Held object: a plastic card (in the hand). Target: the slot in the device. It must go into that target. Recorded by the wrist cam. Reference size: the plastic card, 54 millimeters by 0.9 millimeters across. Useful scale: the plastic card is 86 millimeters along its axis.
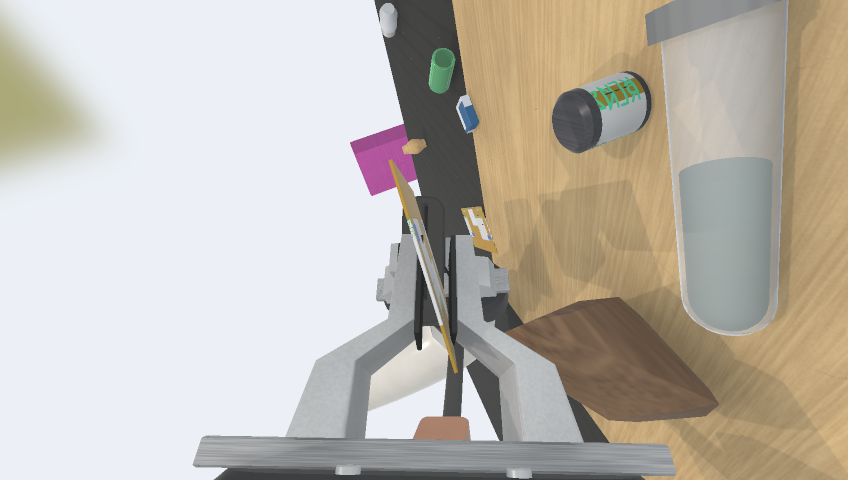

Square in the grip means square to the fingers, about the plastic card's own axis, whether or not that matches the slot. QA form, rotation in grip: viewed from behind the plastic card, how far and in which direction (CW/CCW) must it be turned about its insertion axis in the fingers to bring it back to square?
18° CW
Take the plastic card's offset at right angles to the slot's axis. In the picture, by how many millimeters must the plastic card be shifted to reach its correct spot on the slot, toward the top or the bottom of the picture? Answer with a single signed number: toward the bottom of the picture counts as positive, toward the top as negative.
+6.7 mm
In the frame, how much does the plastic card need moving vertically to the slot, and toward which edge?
6.7 mm, toward the bottom edge
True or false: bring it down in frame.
True
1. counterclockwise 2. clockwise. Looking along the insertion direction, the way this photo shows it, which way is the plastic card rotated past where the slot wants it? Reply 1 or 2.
1
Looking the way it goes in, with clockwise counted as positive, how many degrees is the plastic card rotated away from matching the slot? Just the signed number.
-18
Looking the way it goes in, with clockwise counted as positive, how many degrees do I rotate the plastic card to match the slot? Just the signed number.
+18
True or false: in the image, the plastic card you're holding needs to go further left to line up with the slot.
True
